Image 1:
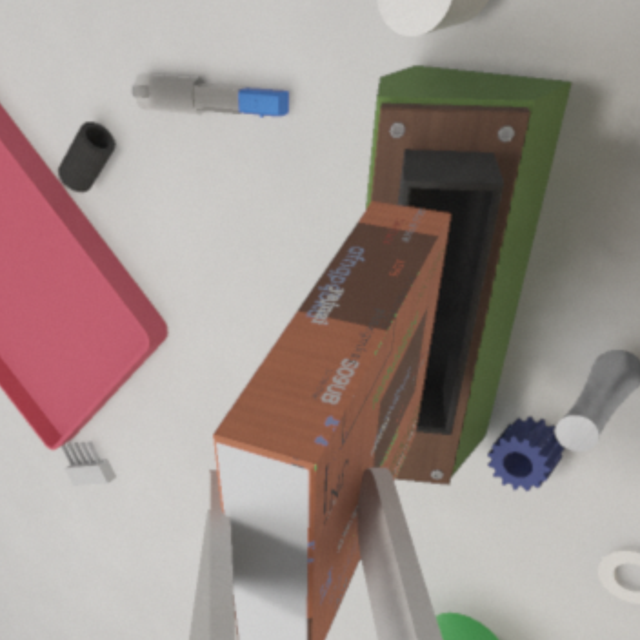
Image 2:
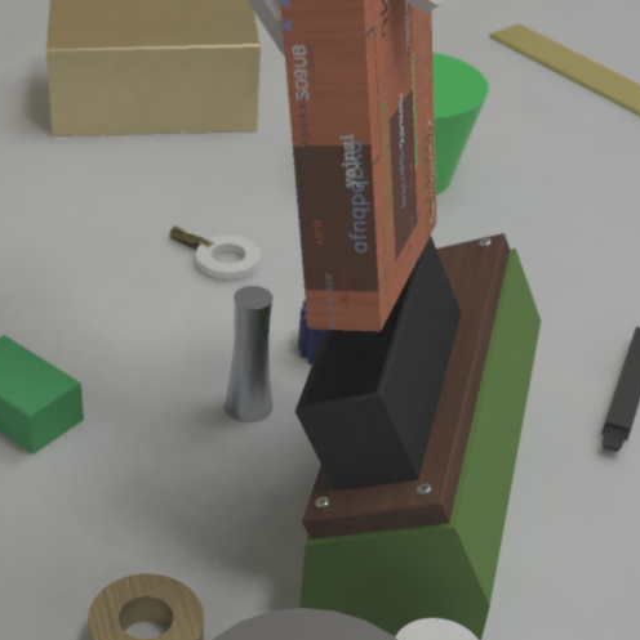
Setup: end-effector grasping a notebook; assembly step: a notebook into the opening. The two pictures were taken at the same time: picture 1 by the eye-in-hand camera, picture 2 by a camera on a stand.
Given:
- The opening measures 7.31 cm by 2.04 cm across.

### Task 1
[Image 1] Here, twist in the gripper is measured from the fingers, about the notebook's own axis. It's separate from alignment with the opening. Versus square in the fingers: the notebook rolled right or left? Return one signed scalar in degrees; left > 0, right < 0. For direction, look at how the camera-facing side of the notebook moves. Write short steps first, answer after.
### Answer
Across its leading end, its midline runs from (365, 323) to (428, 336)
Square in the fingers, that would run from (366, 320) to (427, 339)
So it's rolled about 6° left
So: 6
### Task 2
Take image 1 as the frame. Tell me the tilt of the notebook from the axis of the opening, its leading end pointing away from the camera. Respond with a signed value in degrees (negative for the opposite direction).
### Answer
-8
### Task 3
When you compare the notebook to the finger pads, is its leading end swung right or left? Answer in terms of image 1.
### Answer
right
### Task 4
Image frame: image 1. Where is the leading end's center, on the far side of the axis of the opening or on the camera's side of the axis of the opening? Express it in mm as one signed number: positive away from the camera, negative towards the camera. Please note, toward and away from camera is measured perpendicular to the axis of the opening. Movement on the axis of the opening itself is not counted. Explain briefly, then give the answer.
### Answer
Image 1: leading end at (396, 329), opening at (430, 320)
Image 2: leading end at (376, 273), opening at (365, 316)
Let g be the gap along the axis, d the offset away from image 1's camera, and s the offset to the right in image 1
s ≈ -9.0 mm
In image 1 it looks 1.5 mm out along the axis: 0.44 g + 0.9 d + 0.04 s = 1.5
In image 2 it looks 9.3 mm out along the axis: 0.87 g + 0.48 d + 0.14 s = 9.3
Solving: g = 15.1 mm, d = -5.3 mm
So: -5.3
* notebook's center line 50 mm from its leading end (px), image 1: (330, 455)
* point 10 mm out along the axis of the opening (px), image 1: (431, 337)
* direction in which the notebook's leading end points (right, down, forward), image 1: [0.43, -0.68, 0.59]
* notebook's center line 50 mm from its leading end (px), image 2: (367, 89)
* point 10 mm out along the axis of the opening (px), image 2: (353, 288)
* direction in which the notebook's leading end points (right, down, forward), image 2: [0.13, 0.85, 0.51]
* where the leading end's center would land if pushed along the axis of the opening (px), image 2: (395, 317)
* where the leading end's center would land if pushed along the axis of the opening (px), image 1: (397, 306)
